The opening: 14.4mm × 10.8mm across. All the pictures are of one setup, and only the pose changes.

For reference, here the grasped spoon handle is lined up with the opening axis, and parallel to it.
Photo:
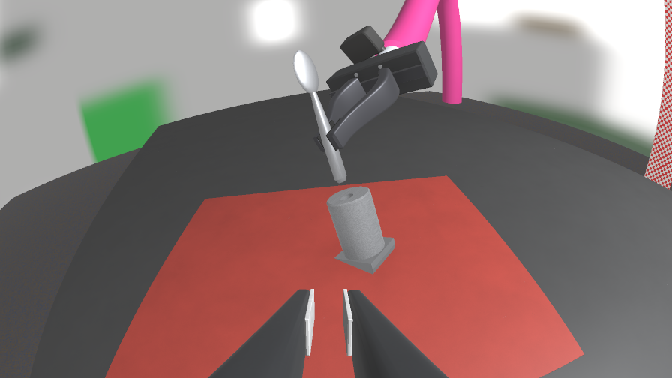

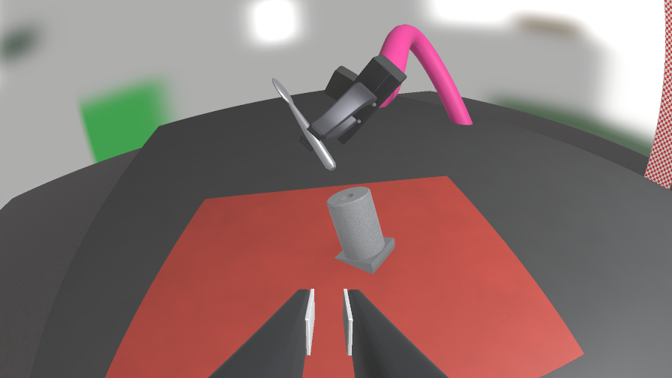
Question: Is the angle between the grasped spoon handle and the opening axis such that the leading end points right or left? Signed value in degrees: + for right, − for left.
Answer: 14

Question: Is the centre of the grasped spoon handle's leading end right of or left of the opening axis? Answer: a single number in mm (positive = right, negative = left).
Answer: -4.4

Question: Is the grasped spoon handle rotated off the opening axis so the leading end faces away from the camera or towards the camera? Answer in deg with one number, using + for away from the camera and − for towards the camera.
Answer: -29

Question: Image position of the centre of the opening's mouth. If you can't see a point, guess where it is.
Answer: [346, 197]
